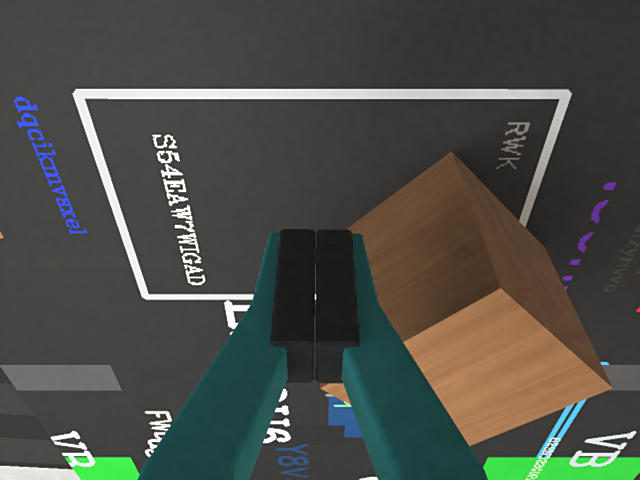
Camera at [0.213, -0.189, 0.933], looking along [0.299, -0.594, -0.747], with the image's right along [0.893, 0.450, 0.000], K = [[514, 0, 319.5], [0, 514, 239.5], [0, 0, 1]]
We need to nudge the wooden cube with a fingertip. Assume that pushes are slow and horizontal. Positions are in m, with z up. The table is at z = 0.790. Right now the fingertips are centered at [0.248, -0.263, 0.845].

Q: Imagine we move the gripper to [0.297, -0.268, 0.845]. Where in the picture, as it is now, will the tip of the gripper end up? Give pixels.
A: [470, 322]

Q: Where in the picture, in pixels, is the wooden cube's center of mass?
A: [447, 309]

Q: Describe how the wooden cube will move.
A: It slides, and turns clockwise by about 20° (seen from above).
